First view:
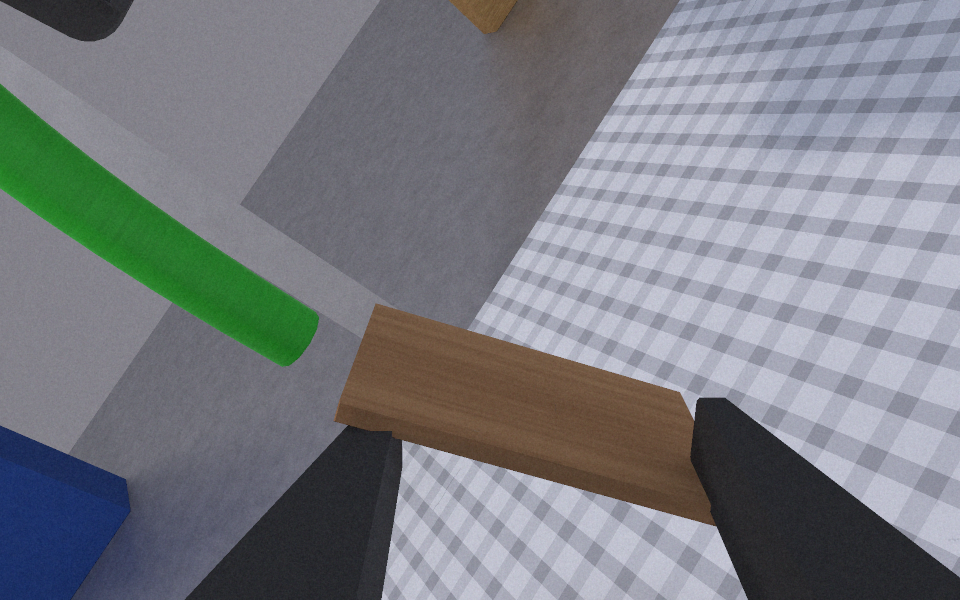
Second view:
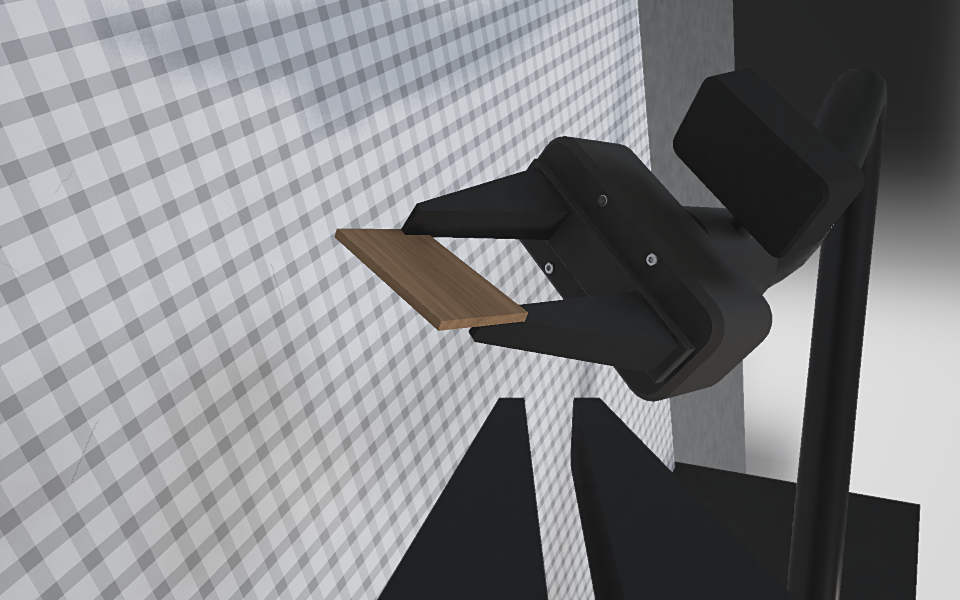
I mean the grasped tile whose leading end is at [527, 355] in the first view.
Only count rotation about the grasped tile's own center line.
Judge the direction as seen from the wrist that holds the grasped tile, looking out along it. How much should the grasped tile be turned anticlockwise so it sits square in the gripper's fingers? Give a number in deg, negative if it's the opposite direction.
17.4
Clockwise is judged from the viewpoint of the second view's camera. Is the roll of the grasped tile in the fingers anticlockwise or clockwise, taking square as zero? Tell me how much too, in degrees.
17.4° anticlockwise
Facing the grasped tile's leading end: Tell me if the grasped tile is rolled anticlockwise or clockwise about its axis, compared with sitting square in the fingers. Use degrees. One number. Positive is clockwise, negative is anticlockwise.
-17.4
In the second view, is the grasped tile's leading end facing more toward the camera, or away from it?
Toward
